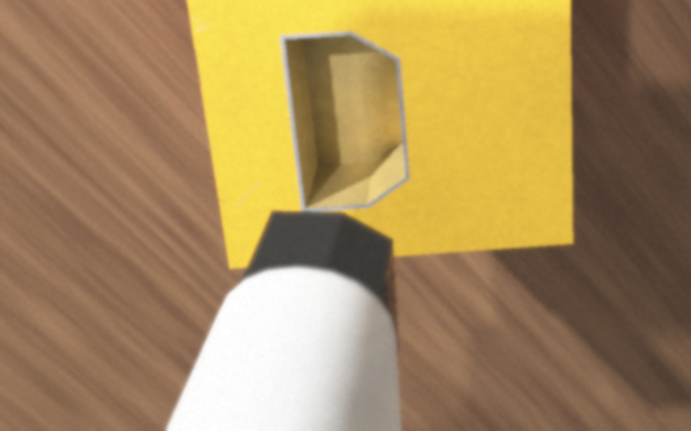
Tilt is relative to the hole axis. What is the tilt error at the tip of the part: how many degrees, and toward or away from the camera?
8.1° toward the camera
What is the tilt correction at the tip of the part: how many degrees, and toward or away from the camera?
8.1° away from the camera
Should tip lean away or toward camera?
away
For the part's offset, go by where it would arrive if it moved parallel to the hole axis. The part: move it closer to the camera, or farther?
Closer
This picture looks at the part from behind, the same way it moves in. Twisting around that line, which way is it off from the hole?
Clockwise.
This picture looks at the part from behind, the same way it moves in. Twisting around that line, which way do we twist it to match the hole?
Counterclockwise.
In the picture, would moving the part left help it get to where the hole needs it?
Yes
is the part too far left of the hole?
no
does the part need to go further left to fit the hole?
yes
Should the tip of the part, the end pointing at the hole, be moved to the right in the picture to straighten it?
No
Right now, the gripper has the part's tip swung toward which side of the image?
Right
